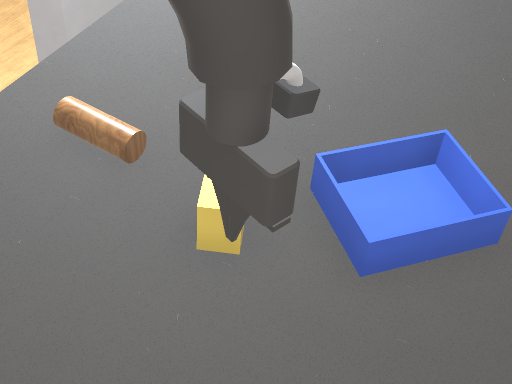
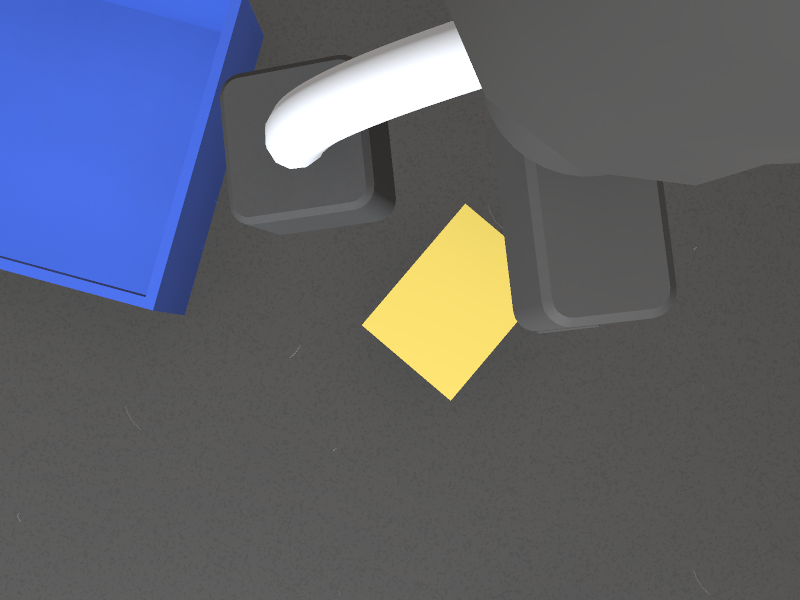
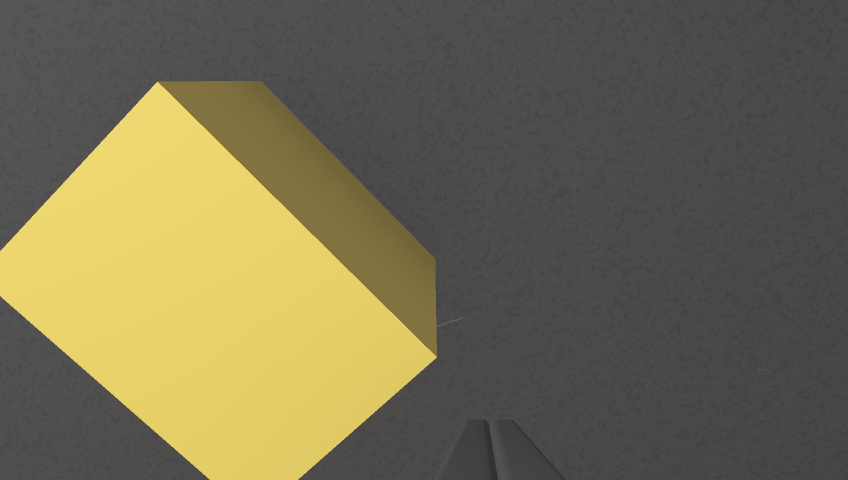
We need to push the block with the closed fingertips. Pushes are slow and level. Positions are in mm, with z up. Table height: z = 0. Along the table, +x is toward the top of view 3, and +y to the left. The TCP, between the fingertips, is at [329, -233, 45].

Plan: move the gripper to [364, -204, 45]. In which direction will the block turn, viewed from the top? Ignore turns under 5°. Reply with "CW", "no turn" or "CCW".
CCW
